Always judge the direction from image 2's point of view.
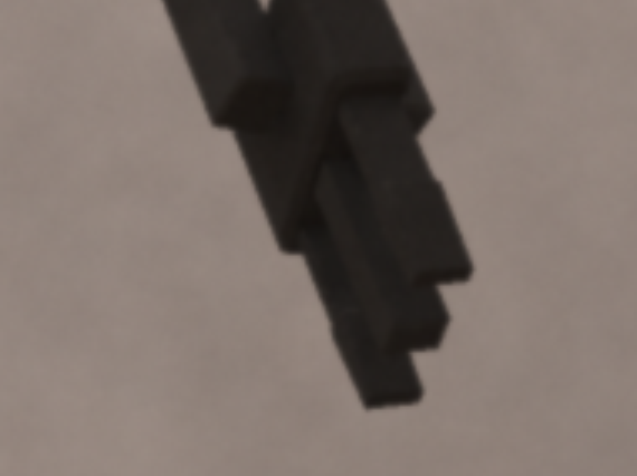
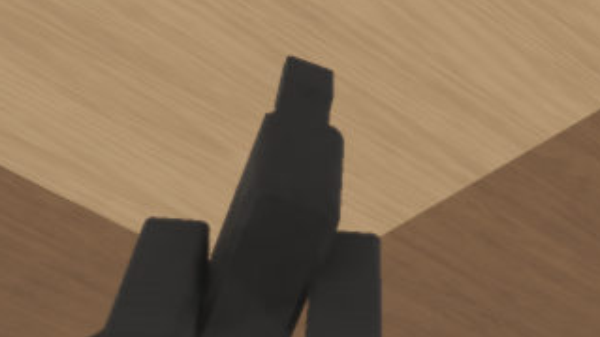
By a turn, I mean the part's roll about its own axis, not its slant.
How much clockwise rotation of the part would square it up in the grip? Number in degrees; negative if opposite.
-17
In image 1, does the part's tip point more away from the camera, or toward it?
Toward
